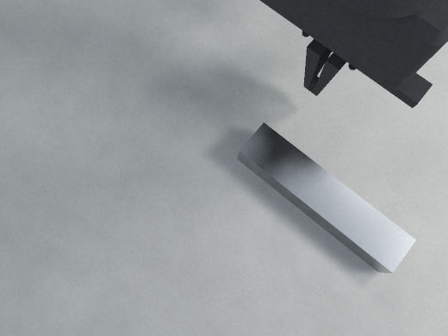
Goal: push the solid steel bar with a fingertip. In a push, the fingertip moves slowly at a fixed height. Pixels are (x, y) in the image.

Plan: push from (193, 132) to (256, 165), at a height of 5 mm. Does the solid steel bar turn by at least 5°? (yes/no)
no
